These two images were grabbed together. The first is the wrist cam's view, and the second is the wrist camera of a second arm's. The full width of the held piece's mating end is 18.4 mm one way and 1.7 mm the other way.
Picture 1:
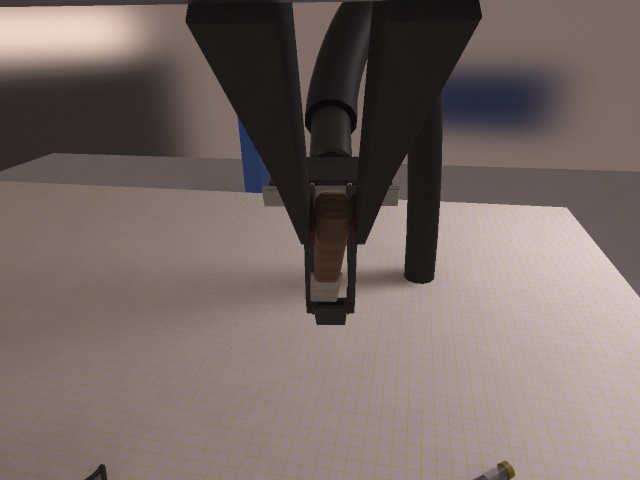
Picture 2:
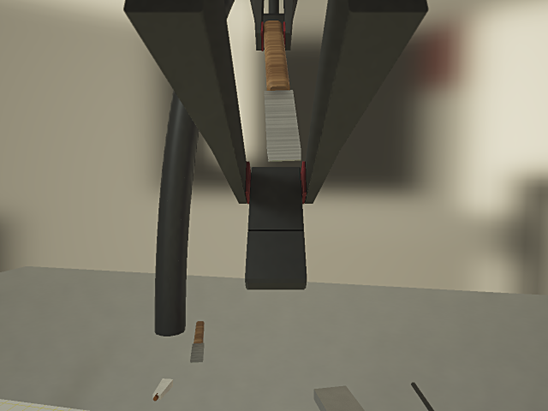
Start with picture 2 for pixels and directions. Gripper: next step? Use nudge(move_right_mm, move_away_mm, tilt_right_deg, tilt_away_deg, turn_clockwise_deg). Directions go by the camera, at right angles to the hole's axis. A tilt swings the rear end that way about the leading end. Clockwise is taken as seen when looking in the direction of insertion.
nudge(-4.7, -1.3, 3, 0, 0)
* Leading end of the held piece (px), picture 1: (323,301)
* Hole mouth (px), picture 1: (330,302)
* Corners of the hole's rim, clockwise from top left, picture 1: (316,300), (343,300), (343,304), (316,304)
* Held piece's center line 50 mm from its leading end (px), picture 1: (325,280)
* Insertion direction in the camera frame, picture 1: [0.02, 0.38, 0.92]
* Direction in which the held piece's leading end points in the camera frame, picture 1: [-0.02, 0.39, 0.92]
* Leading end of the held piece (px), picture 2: (284,160)
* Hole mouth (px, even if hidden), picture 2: (275,172)
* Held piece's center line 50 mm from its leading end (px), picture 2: (279,104)
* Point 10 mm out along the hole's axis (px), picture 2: (275,158)
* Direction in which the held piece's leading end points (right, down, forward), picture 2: [0.05, 0.77, -0.64]
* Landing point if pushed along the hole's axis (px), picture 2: (285,173)
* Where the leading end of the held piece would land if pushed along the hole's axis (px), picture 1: (323,304)
